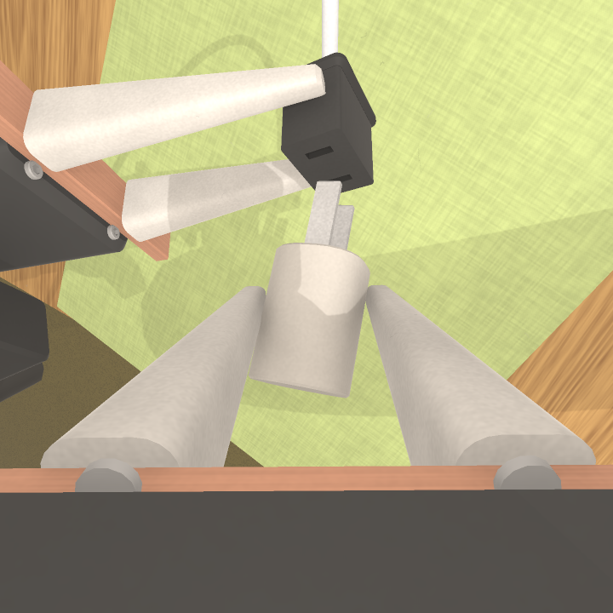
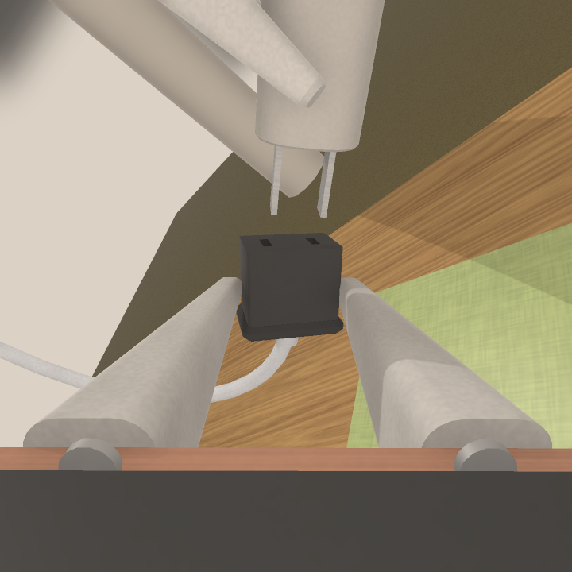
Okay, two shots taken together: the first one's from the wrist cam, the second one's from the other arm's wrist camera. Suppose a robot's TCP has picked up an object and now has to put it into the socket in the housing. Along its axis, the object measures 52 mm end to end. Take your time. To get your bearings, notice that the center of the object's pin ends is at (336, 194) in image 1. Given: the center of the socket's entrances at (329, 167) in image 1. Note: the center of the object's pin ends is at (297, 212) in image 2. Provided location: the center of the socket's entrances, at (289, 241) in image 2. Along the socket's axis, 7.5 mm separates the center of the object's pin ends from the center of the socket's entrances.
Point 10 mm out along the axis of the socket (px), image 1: (329, 198)
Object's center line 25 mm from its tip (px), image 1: (319, 283)
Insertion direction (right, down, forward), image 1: [0.01, -0.94, 0.35]
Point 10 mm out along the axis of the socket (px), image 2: (290, 203)
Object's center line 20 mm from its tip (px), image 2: (306, 133)
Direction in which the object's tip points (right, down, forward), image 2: [-0.10, 0.84, 0.53]
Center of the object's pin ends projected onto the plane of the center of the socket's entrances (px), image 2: (296, 240)
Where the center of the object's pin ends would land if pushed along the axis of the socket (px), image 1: (336, 170)

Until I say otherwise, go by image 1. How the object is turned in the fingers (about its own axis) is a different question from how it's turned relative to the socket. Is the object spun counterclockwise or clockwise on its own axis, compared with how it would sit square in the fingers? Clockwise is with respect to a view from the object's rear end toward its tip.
Counterclockwise

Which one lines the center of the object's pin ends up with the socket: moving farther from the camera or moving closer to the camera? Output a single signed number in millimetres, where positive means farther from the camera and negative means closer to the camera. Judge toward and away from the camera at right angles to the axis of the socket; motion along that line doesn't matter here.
-1.7

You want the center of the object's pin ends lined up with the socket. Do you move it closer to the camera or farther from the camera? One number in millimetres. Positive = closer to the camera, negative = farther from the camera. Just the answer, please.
1.7

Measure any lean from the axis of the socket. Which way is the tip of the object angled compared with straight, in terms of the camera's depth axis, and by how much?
Toward the camera, 6.7°

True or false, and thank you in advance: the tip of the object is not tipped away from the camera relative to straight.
True

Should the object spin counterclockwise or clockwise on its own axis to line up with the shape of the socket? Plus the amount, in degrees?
7.8° counterclockwise

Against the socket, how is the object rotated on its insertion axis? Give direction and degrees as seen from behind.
Clockwise 7.8°

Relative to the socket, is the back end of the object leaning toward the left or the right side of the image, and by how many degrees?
Toward the left side, 10.6 degrees

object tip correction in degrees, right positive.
-10.6

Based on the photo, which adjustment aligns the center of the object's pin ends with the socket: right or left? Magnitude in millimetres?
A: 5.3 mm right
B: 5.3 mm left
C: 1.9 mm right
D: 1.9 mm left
D

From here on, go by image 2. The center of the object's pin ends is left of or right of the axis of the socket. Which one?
Right

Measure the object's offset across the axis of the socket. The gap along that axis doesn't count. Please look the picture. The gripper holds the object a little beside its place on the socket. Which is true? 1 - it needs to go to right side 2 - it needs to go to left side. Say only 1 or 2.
2
